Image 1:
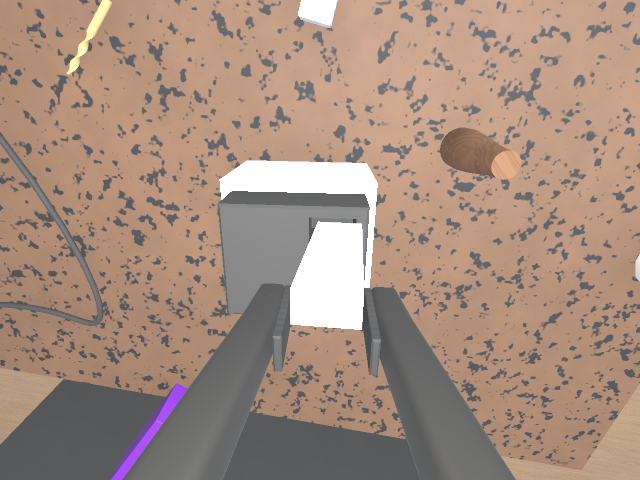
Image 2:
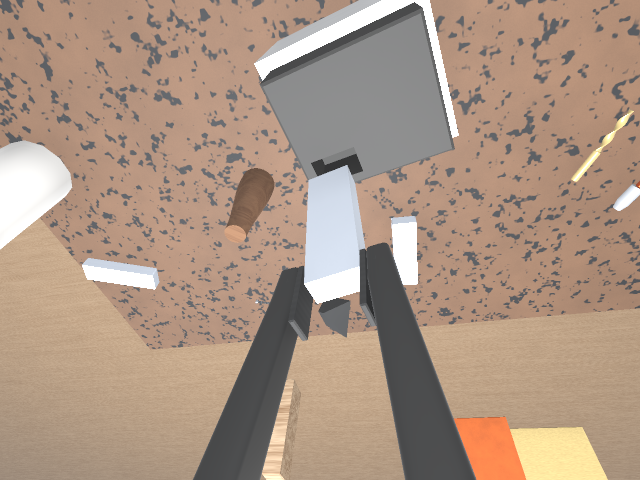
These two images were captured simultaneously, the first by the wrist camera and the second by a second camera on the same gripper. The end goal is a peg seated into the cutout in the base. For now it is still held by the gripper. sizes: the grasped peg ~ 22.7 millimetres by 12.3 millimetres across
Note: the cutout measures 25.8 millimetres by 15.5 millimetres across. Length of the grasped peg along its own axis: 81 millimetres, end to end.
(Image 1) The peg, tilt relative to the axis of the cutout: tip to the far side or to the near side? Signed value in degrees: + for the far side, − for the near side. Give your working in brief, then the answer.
If it were straight, the peg would be seen about 20° from end-on
It's seen about 17° from end-on
Its back end leans 20 - 17 = 3° to the near side, so its tip points to the far side
So: 3
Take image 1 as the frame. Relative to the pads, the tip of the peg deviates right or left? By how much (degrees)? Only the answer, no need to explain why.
4 degrees right
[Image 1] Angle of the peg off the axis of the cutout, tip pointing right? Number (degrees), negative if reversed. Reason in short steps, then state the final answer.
Tip at x=339, y=233
50 mm back along its center line: x=332, y=271
If it were straight, that would be at x=341, y=278
The difference has a component of 8.7 px left
At about 2.57 px/mm, that's 8.7 / 2.57 = 3.4 mm
Its back end leans asin(3.4 / 50) = 4° that way, so its tip points right
So: 4
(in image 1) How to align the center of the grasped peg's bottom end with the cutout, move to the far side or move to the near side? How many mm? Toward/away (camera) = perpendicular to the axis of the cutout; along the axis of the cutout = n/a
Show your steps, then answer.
Image 1: tip at x=339, y=233, cutout at x=332, y=231
Image 2: tip at x=331, y=181, cutout at x=337, y=167
Let g be the gap along the axis, d the offset away from image 1's camera, and s the offset to the right in image 1
s ≈ 3.8 mm
In image 1 it looks 1.0 mm out along the axis: 0.34 g + 0.94 d - 0.03 s = 1.0
In image 2 it looks 7.8 mm out along the axis: 0.44 g - 0.78 d + 0.45 s = 7.8
Solving: g = 9.7 mm, d = -2.3 mm
So: 2.3 mm to the far side
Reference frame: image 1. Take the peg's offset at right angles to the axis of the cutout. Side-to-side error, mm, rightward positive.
3.8 mm
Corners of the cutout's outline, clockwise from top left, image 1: x=308, y=217, x=356, y=219, x=355, y=245, x=308, y=244
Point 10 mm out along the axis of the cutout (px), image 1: x=332, y=238
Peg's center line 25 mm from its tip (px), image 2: x=333, y=205
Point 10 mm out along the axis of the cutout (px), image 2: x=336, y=175
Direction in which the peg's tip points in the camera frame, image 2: [0.00, -0.63, 0.78]
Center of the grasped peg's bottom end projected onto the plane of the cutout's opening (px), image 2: x=332, y=173
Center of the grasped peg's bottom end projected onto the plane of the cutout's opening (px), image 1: x=339, y=227
